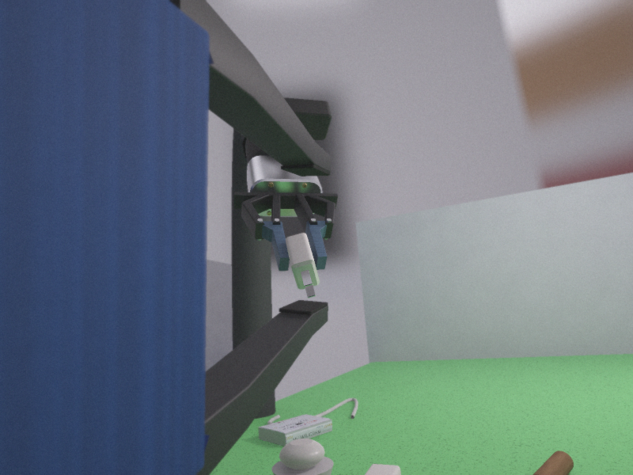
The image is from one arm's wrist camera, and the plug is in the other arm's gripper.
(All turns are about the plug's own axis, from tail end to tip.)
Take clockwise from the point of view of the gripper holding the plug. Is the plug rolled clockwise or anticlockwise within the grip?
clockwise
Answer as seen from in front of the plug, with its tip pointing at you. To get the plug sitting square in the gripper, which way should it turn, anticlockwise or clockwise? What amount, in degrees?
18 degrees clockwise
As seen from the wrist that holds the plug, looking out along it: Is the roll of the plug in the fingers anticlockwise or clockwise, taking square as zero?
clockwise
